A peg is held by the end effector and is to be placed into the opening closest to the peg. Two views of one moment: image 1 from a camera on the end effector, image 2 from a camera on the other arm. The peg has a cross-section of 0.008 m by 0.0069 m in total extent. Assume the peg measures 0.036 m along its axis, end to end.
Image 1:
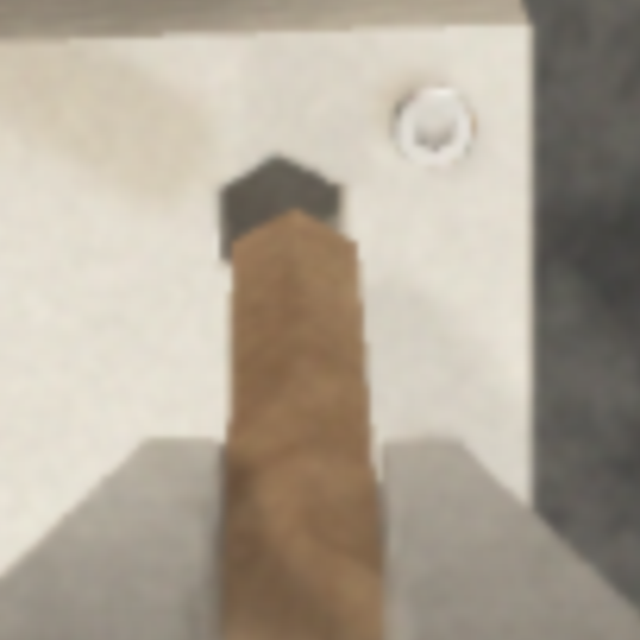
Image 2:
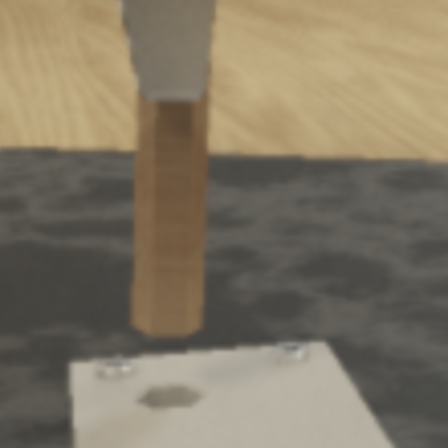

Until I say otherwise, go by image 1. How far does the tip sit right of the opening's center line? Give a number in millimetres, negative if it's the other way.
0.9
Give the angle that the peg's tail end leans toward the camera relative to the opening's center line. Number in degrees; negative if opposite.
-5
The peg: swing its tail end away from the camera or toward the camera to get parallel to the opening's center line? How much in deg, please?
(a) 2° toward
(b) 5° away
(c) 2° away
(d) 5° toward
d
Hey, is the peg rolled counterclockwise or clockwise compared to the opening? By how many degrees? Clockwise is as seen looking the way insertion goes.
clockwise, 2°
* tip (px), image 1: [294, 276]
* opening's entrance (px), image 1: [279, 225]
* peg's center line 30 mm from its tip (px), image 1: [301, 544]
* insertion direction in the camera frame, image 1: [0.01, -0.37, 0.93]
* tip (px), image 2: [167, 326]
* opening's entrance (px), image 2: [170, 395]
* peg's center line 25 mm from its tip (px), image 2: [173, 107]
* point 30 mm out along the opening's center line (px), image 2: [153, 139]
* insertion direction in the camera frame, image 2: [0.02, 0.93, 0.37]
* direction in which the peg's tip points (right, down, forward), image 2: [-0.07, 0.94, 0.34]
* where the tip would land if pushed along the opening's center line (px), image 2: [171, 392]
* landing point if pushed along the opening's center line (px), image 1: [295, 229]
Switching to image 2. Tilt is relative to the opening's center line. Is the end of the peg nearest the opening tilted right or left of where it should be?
left
